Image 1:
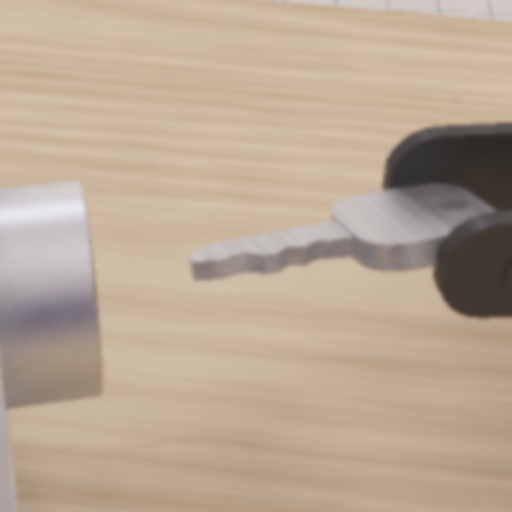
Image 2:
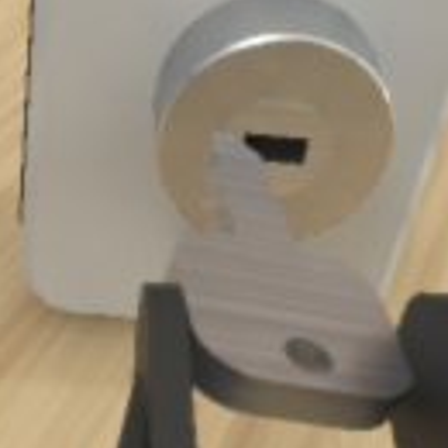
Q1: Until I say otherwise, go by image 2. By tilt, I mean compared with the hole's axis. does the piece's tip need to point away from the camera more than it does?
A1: yes

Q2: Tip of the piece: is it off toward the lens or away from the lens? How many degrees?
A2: Toward the lens, 2°

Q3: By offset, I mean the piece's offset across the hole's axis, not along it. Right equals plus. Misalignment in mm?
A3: -5.5 mm

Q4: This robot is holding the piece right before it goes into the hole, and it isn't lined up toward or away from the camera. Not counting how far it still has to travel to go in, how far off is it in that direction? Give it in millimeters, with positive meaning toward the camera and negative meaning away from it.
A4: +8.4 mm

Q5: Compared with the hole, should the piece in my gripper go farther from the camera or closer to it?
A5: It should go farther from the camera.

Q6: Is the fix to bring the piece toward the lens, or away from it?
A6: Away from the lens, 8.4 mm.

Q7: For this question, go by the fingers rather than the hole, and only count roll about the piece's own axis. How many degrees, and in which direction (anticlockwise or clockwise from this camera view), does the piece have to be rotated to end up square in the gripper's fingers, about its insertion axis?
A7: 14°, anticlockwise

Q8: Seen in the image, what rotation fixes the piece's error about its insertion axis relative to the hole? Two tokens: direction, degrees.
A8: anticlockwise 11

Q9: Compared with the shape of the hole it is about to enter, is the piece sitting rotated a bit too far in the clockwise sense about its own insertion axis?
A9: Yes

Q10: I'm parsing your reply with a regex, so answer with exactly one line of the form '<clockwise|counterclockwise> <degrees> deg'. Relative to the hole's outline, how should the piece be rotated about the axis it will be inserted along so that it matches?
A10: counterclockwise 11 deg

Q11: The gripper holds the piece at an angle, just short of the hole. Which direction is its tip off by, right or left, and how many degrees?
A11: Left, 7 degrees
